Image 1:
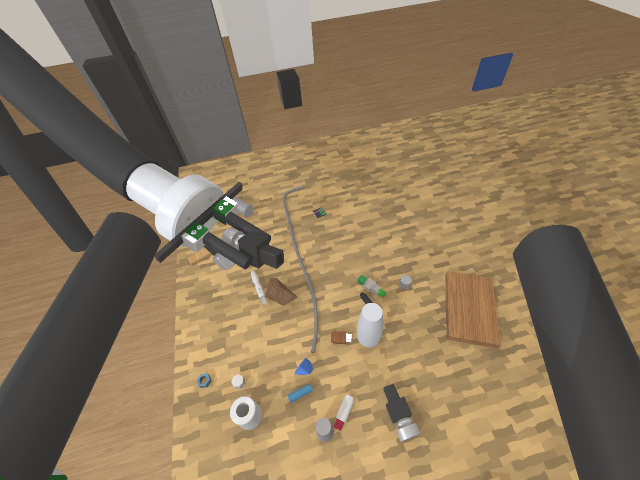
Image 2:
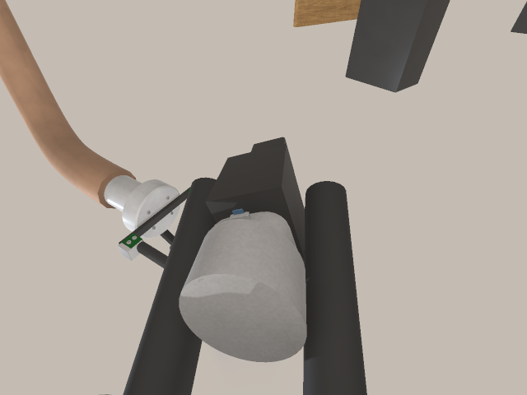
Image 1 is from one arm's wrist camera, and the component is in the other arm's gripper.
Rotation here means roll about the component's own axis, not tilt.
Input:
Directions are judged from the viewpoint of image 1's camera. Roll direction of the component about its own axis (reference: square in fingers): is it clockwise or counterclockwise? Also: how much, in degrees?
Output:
clockwise, 15 degrees
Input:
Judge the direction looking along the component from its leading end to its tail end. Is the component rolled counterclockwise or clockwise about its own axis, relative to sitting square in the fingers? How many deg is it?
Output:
clockwise, 15 degrees
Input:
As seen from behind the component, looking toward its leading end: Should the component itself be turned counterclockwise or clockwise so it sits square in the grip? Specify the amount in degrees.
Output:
clockwise, 15 degrees
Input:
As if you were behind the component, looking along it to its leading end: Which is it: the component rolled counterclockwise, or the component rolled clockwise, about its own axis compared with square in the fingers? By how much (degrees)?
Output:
counterclockwise, 15 degrees
